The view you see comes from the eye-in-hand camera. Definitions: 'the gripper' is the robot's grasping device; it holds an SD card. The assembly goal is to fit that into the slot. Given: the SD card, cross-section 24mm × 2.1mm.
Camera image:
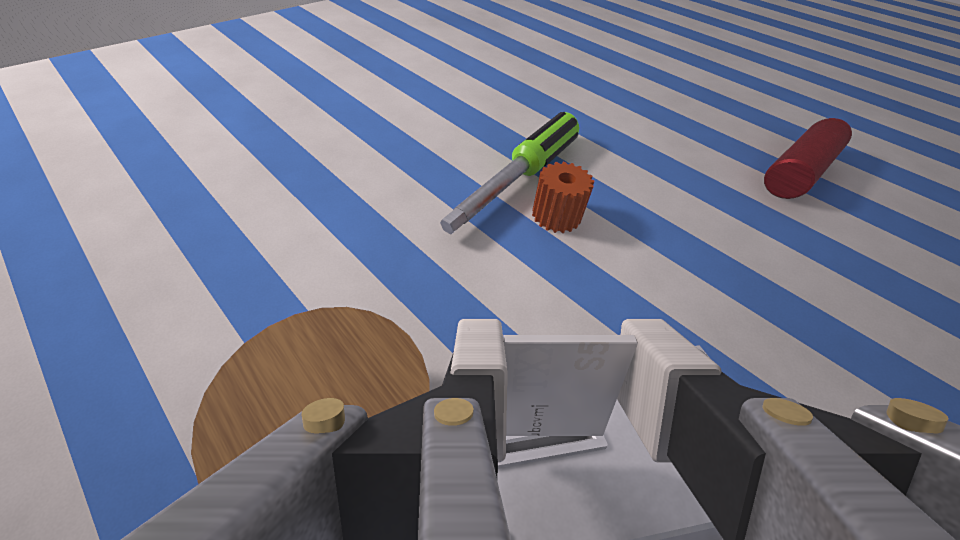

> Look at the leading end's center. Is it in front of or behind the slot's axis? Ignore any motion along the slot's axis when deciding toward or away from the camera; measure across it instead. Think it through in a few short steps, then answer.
Leading end at [550, 432], slot at [546, 440]
Gap along the axis ≈ 9.4 mm
Pushed straight in, it lands at [545, 452]
Its miss has a component of 11.6 px toward the viewer
Scale that way ≈ 3.7 px/mm
Offset = 11.6 / 3.7 = 3.1 mm
Final answer: in front

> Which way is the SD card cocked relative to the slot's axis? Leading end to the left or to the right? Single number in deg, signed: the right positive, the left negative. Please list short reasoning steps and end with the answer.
Leading end at [550, 432]
30 mm back along its center line: [568, 345]
If it were straight, that would be at [571, 346]
The difference has a component of 2.7 px to the left
At about 5.63 px/mm, that's 2.7 / 5.63 = 0.5 mm
Its tail end leans asin(0.5 / 30) = 1° that way, so its leading end points to the right
Final answer: 1

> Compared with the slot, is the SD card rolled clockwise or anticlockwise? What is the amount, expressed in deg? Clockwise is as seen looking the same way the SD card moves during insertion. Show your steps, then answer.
Across its leading end, its midline runs from [498, 432] to [601, 432]
Matched to the slot, that would run from [500, 441] to [598, 423]
So it's rolled about 10° clockwise
Final answer: 10 degrees clockwise
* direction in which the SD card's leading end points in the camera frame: [0.00, 0.78, 0.63]
